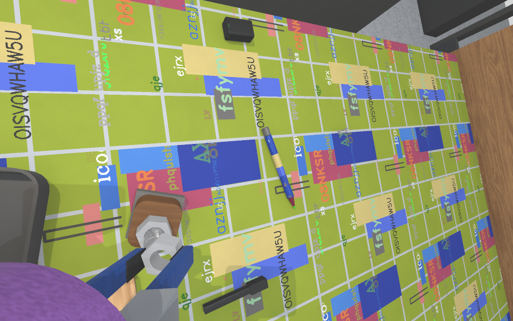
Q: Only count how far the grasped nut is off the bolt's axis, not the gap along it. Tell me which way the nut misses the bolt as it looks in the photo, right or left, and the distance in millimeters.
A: Right, 10 millimeters
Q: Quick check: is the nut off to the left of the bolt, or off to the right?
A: It's off to the right.
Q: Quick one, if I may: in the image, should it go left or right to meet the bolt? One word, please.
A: left
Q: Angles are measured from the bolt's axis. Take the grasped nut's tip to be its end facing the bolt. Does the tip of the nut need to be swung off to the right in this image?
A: No.
